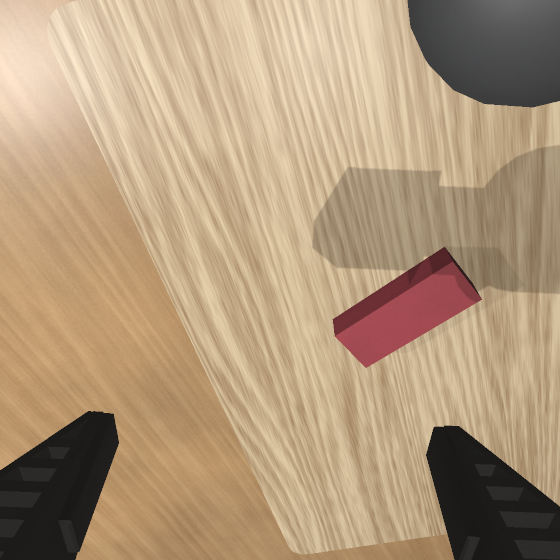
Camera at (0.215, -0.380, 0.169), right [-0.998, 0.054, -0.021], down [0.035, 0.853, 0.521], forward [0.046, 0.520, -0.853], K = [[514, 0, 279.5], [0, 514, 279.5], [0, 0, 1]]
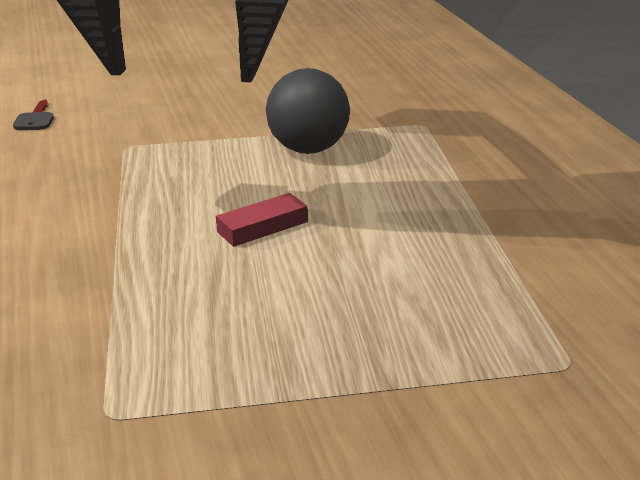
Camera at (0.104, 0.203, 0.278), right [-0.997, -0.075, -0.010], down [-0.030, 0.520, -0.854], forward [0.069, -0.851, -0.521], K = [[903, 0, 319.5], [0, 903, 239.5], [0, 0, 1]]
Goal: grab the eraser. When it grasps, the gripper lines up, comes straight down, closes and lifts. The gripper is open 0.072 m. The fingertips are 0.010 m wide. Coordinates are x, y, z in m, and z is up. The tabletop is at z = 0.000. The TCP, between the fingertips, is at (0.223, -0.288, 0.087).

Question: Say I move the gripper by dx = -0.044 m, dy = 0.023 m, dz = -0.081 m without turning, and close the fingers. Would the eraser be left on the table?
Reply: No.
